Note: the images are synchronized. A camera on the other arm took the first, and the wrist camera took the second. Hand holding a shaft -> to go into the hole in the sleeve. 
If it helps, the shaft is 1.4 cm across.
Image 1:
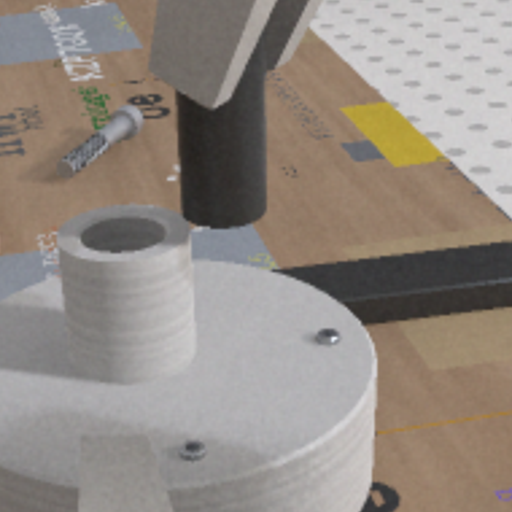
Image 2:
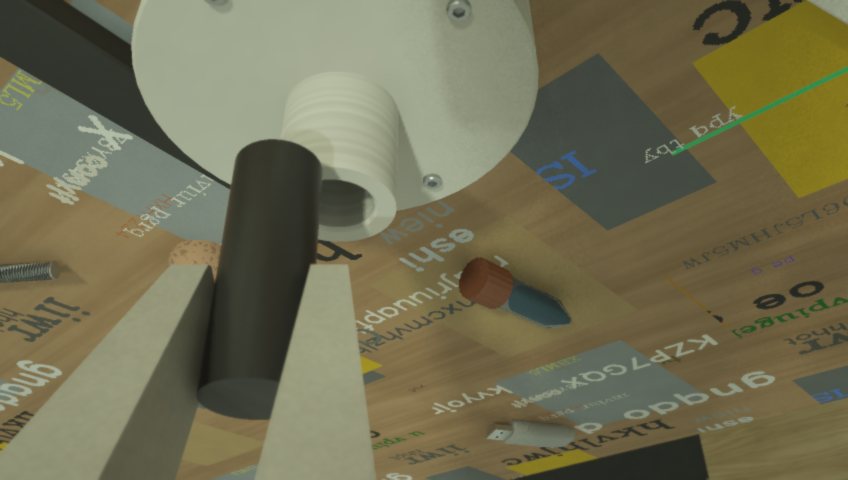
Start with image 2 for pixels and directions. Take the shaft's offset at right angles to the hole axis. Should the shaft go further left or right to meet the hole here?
right
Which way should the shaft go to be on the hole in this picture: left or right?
right
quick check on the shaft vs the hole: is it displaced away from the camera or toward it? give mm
toward the camera, 13.8 mm
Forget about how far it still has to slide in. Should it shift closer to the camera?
No
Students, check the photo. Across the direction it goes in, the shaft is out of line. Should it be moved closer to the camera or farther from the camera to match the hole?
Farther
